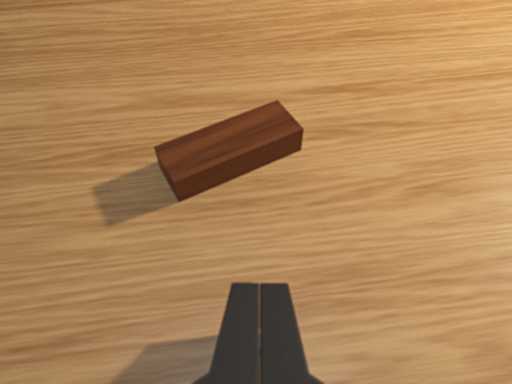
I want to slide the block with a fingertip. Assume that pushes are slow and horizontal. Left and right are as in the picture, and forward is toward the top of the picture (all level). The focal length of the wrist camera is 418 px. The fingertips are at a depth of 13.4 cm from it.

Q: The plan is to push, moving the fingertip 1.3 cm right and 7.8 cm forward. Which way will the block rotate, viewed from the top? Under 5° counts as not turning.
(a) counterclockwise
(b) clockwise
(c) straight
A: a
